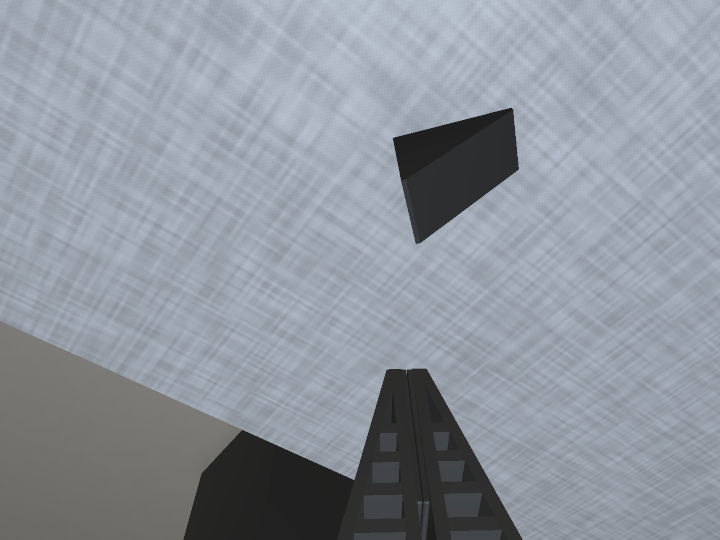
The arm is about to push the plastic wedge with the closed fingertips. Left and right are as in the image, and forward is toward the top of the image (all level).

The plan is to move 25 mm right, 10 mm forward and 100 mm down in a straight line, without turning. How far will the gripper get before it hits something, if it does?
All the way
